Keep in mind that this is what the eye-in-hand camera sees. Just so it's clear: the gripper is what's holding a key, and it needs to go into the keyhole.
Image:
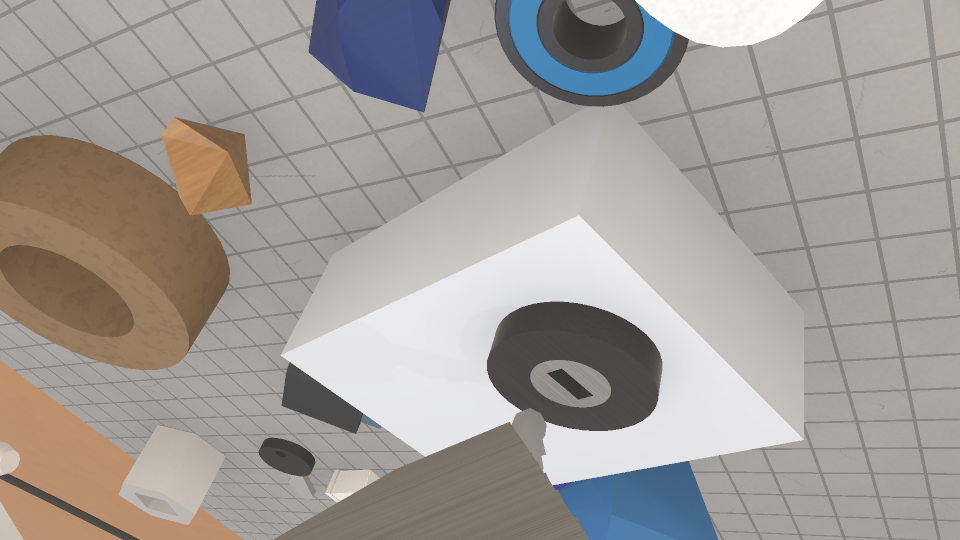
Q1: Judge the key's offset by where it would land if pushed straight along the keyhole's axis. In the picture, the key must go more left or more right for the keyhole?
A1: More right
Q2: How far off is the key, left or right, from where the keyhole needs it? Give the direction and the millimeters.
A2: 4.1 mm left
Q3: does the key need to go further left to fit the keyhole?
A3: no
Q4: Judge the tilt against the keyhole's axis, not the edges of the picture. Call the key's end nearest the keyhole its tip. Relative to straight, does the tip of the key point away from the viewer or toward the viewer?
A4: away
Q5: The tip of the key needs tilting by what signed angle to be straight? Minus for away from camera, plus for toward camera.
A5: +31°
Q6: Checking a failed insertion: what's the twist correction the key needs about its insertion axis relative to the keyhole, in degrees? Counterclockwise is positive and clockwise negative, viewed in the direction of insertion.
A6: 7°
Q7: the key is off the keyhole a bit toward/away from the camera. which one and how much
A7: away, 8.7 mm
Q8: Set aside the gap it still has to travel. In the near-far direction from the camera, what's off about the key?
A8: It's too far from the camera.
